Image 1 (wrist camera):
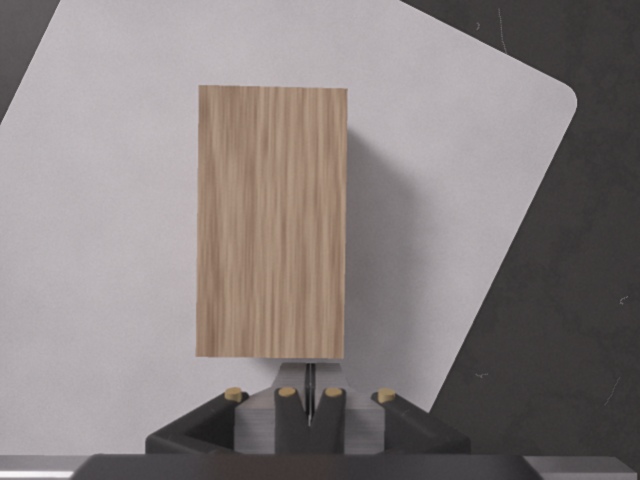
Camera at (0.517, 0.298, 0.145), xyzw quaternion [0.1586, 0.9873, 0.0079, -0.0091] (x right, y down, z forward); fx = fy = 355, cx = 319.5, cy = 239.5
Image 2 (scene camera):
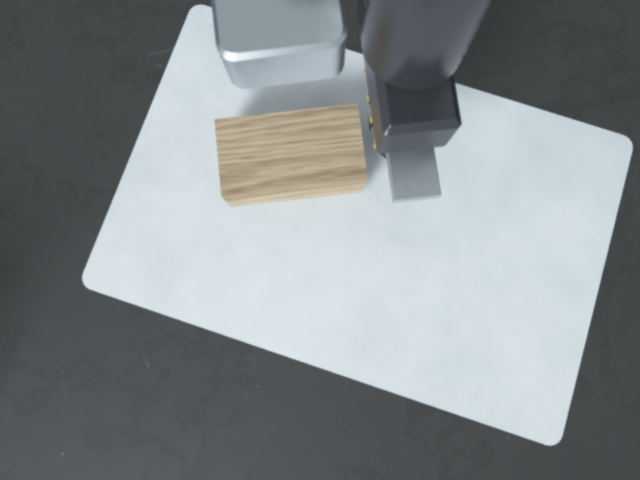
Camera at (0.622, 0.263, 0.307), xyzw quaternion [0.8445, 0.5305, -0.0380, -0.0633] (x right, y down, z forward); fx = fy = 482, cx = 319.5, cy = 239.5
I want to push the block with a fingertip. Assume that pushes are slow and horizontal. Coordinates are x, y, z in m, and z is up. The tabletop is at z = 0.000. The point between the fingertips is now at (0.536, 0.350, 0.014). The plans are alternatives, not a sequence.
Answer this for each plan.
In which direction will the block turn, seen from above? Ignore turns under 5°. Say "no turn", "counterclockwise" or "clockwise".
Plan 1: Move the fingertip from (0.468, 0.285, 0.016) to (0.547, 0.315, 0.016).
clockwise
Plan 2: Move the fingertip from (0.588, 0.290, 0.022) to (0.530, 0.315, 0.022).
counterclockwise
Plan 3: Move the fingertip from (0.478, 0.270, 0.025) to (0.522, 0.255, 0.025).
counterclockwise
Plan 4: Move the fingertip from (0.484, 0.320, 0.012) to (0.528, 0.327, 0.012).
clockwise
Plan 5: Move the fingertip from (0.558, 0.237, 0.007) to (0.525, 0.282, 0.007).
clockwise
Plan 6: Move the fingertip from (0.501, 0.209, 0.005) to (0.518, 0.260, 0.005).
no turn
